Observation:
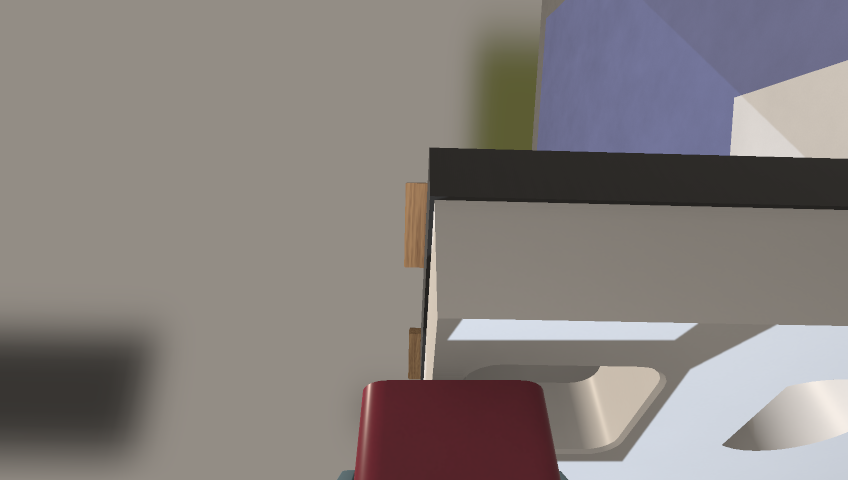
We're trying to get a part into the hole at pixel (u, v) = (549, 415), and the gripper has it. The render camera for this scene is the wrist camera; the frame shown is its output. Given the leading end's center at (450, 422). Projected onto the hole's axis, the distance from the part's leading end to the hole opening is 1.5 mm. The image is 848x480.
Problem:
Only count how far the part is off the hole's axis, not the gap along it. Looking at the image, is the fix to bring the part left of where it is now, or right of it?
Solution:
The fix is to bring it right.
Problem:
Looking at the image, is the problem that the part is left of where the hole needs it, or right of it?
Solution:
It's left of it.
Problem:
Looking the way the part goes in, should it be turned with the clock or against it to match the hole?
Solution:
With it
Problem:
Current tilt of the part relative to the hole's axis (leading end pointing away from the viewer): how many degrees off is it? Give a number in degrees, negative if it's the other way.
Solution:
0.0
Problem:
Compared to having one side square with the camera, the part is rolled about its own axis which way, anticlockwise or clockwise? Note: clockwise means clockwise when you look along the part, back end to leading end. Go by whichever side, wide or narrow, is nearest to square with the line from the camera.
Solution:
Clockwise
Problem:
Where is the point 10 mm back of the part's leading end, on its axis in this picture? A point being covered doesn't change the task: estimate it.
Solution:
(452, 464)
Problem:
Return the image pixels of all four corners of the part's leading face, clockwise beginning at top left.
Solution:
(360, 380), (547, 380), (521, 455), (373, 455)
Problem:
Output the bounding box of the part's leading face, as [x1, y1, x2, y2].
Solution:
[360, 380, 547, 455]
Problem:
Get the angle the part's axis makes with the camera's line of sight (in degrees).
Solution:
65.1
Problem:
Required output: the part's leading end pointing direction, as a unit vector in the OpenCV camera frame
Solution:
[0.00, -0.69, 0.72]
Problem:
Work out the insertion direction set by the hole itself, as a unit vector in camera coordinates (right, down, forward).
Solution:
[0.00, -0.69, 0.72]
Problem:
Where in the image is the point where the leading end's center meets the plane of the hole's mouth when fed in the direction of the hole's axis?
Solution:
(450, 416)
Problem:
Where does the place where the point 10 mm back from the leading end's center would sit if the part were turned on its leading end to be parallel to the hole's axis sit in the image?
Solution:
(452, 464)
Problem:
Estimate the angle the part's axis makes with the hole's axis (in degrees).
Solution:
0.0
